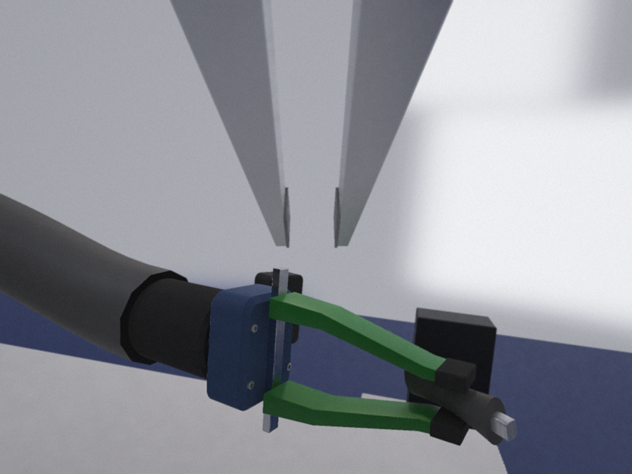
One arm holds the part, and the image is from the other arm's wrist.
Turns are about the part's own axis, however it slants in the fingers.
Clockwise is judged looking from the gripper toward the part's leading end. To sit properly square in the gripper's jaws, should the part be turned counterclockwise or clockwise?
Counterclockwise

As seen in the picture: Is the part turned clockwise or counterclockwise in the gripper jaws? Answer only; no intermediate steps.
Counterclockwise
